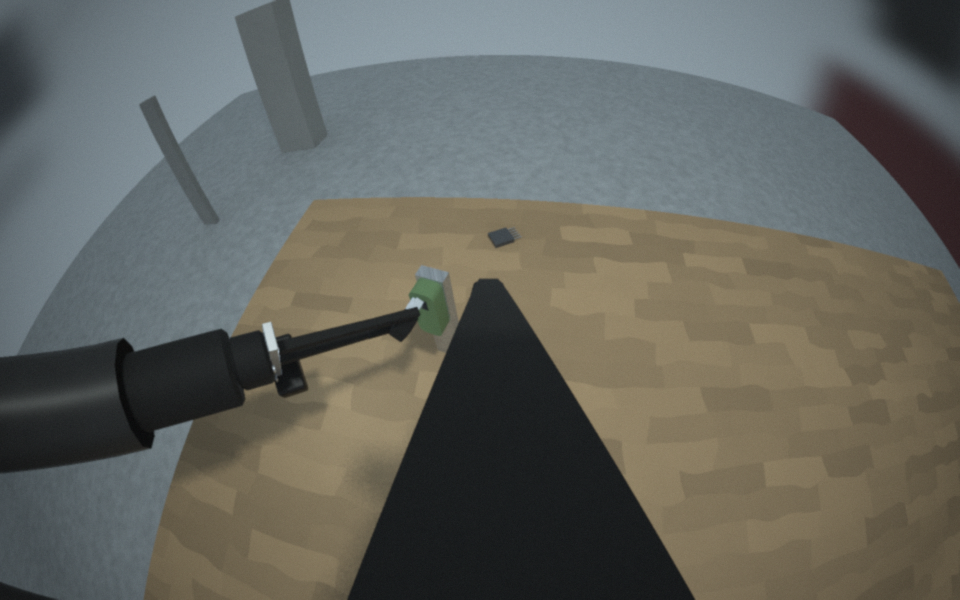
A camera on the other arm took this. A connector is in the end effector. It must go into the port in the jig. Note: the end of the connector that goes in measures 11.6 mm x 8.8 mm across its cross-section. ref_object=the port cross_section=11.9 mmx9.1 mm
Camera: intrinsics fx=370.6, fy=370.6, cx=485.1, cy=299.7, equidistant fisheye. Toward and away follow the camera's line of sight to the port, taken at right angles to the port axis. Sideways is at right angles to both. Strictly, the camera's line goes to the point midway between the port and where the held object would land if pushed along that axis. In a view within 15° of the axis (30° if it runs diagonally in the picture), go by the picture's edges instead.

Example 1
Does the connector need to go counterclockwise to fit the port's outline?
Yes

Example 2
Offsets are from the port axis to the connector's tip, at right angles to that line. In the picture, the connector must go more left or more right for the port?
More right

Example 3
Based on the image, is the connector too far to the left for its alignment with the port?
Yes

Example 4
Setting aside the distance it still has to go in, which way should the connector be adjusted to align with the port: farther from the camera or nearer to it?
Farther

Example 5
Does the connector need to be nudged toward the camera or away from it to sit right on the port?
Away from it
